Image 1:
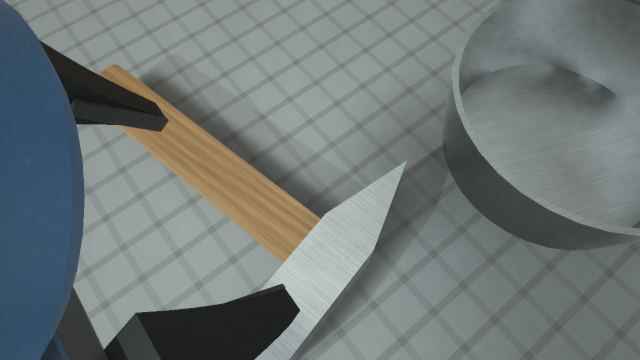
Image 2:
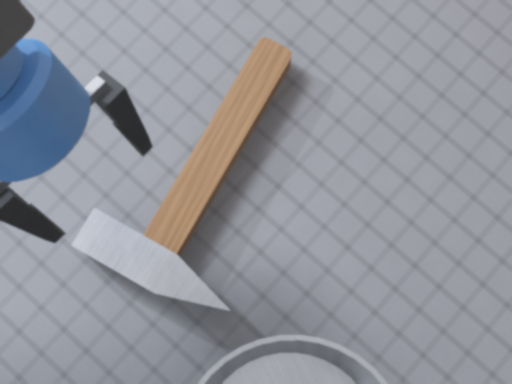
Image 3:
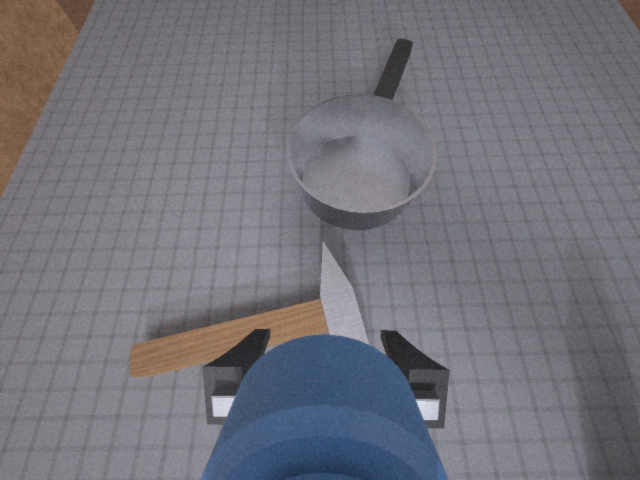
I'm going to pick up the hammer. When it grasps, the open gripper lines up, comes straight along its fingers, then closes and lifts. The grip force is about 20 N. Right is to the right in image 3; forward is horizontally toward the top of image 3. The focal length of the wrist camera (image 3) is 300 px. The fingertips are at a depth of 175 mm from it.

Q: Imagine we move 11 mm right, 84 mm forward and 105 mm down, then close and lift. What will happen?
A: It swings in the fingers, since they grip too far from its center of mass.
